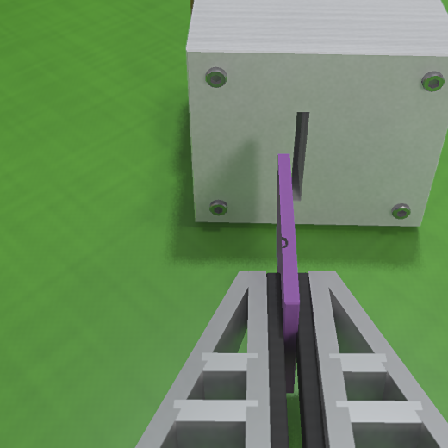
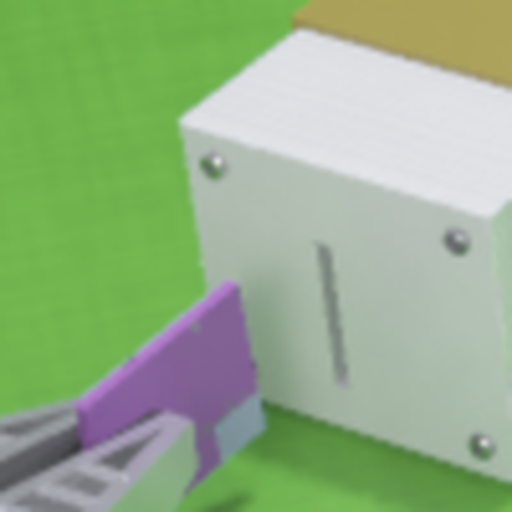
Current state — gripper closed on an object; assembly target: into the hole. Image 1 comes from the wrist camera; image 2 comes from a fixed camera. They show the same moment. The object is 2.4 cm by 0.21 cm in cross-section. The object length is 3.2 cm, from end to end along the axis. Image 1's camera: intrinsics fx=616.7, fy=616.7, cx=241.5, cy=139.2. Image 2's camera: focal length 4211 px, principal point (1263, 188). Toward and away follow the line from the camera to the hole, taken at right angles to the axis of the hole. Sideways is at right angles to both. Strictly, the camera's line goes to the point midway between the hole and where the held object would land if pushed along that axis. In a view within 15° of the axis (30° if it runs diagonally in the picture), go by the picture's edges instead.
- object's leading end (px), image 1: (282, 201)
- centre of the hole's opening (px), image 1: (298, 159)
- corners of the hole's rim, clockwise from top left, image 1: (296, 111), (309, 112), (300, 201), (289, 200)
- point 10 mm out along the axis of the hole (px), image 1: (301, 192)
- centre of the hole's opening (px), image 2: (333, 316)
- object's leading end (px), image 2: (247, 353)
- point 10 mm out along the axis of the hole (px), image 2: (288, 354)
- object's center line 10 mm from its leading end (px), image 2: (200, 392)
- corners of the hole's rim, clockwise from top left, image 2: (315, 241), (330, 246), (350, 389), (335, 384)
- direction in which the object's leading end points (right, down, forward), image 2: [0.44, -0.49, 0.75]
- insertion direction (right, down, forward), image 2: [0.44, -0.49, 0.75]
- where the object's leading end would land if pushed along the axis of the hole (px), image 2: (308, 301)
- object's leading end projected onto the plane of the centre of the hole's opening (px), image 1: (280, 154)
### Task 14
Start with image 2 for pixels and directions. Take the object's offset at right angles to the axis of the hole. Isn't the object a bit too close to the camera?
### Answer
No
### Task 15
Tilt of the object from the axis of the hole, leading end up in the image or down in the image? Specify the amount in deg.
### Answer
0°
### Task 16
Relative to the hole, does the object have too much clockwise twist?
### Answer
No.
